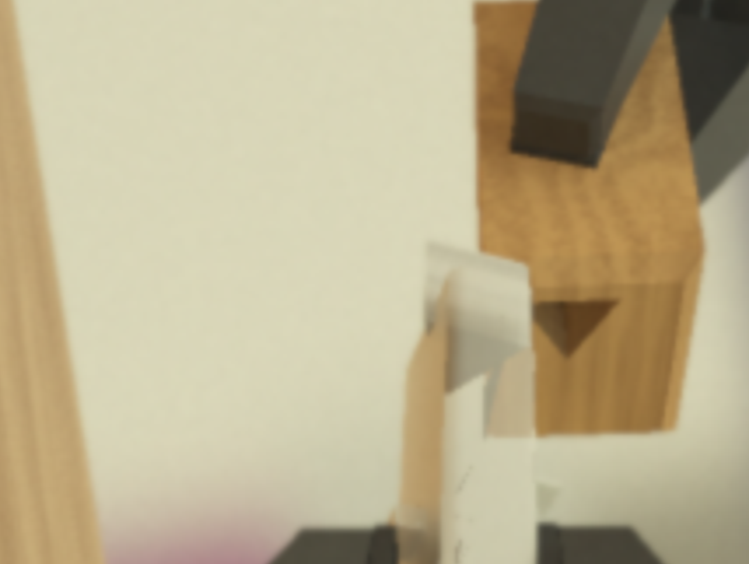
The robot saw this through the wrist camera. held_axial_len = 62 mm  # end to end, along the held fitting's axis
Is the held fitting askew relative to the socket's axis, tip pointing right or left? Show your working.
Tip at [467, 272]
30 mm back along its center line: [463, 495]
If it were straight, that would be at [475, 504]
The difference has a component of 10.3 px left
At about 10.72 px/mm, that's 10.3 / 10.72 = 1.0 mm
Its tail end leans asin(1.0 / 30) = 2° that way, so its tip points right
=> Right

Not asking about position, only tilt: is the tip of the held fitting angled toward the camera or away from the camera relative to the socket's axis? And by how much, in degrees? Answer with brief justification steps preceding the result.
If it were straight, the held fitting would be seen about 45° from end-on
It's seen about 42° from end-on
Its tail end leans 45 - 42 = 3° toward the camera, so its tip points away from the camera
=> Away, 3°

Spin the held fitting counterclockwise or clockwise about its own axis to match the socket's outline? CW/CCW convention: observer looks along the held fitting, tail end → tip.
Counterclockwise

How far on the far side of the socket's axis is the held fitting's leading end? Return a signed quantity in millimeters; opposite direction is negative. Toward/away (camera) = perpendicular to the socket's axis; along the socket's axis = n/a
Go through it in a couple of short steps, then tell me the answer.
Tip at [467, 272], socket at [569, 321]
Gap along the axis ≈ 6.2 mm
Pushed straight in, it lands at [465, 230]
Its miss has a component of 98.5 px toward the camera
Scale that way ≈ 6.43 px/mm
Offset = 98.5 / 6.43 = 15.3 mm
=> -15.3

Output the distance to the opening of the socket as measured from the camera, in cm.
17.0 cm

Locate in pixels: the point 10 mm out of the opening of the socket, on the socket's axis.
[574, 387]

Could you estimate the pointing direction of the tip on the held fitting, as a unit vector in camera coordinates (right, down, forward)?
[0.03, -0.81, 0.58]

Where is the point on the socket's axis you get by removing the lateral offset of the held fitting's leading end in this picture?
[572, 362]
